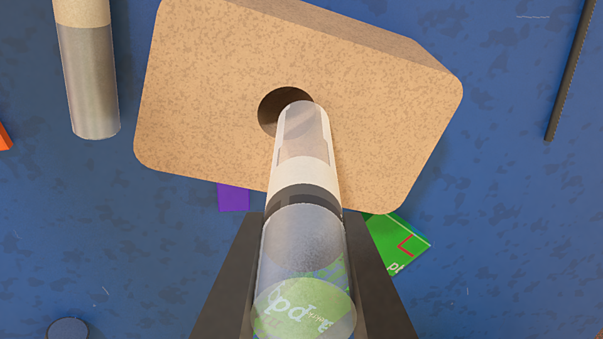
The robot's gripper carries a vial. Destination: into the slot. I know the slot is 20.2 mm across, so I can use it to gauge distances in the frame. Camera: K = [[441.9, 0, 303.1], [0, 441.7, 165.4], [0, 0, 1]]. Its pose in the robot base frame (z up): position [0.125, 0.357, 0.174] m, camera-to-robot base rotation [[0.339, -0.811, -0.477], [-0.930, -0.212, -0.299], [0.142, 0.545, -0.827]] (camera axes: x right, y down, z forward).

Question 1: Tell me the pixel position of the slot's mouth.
(287, 114)
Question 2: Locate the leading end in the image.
(303, 124)
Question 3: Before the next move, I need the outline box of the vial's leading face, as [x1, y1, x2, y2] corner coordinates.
[280, 102, 326, 145]
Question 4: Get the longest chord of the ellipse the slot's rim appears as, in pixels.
59 px
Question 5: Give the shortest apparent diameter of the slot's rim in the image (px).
53 px
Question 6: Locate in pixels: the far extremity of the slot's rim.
(294, 138)
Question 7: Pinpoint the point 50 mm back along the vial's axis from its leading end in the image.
(303, 201)
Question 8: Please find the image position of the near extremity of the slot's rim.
(279, 87)
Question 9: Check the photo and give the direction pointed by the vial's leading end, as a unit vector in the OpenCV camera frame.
[0.00, -0.45, 0.89]
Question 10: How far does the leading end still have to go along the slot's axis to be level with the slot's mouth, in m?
0.003 m
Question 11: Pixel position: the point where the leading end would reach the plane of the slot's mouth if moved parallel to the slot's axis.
(302, 120)
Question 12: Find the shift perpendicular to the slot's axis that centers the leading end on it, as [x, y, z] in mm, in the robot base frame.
[0.7, 5.8, 0.0]
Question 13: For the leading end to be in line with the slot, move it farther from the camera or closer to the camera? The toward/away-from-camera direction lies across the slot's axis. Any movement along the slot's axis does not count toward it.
Closer
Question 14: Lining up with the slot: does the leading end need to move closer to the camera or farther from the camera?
Closer
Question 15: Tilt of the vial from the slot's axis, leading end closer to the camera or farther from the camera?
Farther
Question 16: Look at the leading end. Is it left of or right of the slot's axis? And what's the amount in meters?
Right, 0.005 m
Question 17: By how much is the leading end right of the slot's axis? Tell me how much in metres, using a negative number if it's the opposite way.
0.005
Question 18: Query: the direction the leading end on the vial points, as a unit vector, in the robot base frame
[-0.06, -0.17, -0.98]
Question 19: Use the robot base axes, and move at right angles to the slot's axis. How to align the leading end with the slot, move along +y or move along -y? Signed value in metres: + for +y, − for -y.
0.006
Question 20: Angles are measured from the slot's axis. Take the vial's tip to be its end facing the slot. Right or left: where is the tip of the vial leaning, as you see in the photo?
right
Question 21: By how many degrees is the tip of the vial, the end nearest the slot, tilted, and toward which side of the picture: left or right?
6° to the right
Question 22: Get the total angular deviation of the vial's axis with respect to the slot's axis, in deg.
10 deg
